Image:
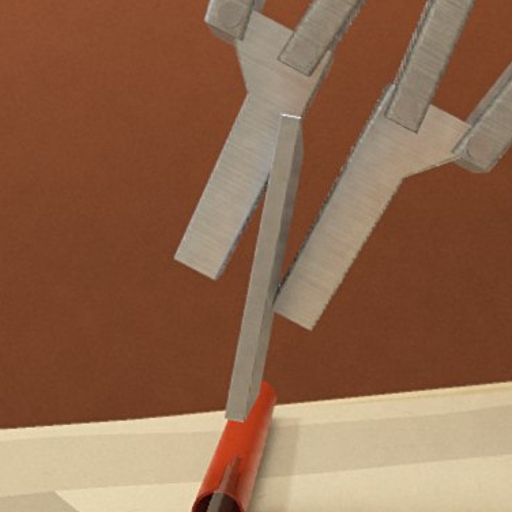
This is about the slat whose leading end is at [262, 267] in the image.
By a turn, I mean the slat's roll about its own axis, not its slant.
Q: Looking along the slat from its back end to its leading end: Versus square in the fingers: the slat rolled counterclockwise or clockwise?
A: Clockwise

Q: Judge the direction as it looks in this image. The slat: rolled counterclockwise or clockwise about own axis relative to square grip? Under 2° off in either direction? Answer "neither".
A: Counterclockwise

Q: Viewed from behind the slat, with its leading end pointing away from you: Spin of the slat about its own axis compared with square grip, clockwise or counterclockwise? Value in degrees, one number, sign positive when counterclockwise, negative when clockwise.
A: -17

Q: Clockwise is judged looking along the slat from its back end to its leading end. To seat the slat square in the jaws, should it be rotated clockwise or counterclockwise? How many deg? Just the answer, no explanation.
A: 17° counterclockwise
